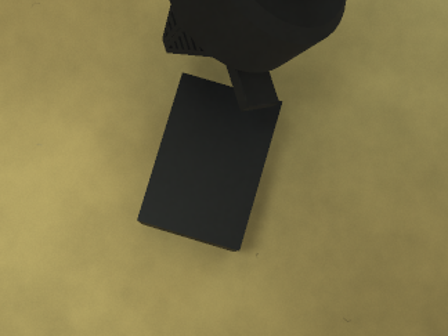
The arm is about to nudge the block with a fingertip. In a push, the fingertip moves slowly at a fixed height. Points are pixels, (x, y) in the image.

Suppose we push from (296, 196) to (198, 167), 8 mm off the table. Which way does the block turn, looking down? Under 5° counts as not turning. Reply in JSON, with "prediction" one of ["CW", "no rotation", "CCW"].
{"prediction": "no rotation"}
